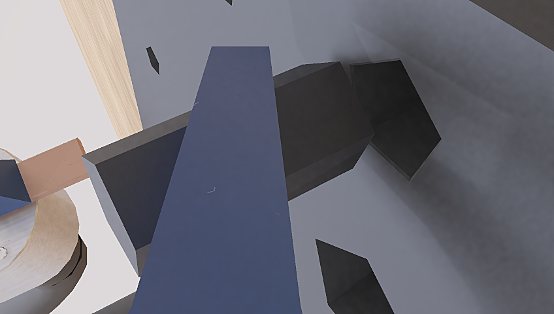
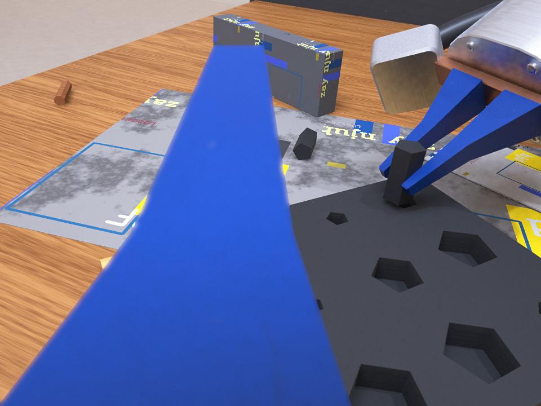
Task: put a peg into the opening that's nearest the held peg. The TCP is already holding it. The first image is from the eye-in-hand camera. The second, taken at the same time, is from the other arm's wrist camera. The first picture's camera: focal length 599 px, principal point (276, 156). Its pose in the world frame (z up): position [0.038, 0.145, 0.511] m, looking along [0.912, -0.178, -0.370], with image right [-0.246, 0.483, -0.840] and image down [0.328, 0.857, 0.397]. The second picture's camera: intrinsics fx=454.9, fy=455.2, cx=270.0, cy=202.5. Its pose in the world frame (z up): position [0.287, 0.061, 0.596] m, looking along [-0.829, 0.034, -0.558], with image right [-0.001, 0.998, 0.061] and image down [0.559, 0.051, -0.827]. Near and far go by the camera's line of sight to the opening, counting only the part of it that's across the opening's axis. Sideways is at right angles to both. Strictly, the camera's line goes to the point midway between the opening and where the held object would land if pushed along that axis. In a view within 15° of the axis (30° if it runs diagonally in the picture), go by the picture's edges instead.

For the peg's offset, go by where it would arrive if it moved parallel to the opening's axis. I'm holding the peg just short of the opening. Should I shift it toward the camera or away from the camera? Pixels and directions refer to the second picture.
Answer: I should shift it away from the camera.
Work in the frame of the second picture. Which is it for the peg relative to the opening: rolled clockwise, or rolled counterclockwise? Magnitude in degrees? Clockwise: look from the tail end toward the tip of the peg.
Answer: 1° clockwise
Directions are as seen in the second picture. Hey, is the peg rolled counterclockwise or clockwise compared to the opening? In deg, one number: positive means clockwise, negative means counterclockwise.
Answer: 1
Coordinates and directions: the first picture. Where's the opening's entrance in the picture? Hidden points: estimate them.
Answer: (390, 116)
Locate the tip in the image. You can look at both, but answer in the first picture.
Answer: (335, 111)
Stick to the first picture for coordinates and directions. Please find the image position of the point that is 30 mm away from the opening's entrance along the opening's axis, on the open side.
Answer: (146, 234)
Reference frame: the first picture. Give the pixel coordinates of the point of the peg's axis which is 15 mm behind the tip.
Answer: (224, 161)
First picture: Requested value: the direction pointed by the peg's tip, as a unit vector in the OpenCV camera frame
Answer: [0.84, -0.40, 0.37]
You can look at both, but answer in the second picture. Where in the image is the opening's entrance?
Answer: (401, 199)
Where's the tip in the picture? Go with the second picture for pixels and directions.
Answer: (397, 197)
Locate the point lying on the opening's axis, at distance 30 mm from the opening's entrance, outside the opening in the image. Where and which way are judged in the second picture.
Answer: (416, 146)
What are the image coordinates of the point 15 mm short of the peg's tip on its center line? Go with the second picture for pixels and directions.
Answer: (403, 171)
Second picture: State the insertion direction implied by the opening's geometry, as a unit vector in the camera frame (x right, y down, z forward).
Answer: [-0.06, 0.83, 0.56]
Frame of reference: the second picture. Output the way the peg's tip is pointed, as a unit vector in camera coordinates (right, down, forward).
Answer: [-0.06, 0.83, 0.56]
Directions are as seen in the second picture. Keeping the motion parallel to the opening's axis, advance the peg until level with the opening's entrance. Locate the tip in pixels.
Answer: (395, 203)
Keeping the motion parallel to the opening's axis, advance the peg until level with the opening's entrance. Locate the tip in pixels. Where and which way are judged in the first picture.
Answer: (358, 100)
